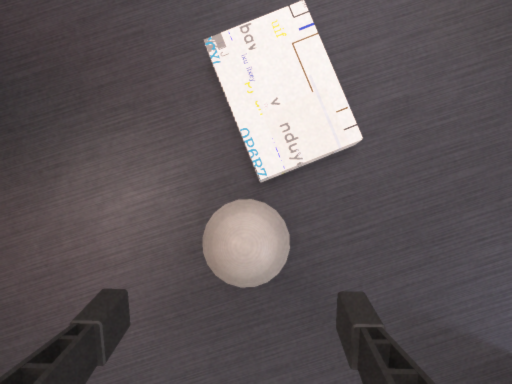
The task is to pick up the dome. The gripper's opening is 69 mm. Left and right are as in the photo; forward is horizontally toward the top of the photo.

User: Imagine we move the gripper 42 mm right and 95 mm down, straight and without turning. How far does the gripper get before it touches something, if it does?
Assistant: About 79 mm

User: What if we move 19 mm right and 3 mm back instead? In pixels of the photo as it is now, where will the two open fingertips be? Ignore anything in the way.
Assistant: (185, 317) and (393, 320)

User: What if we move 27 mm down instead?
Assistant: (154, 290) and (322, 292)

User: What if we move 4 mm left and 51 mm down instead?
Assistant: (161, 279) and (305, 280)
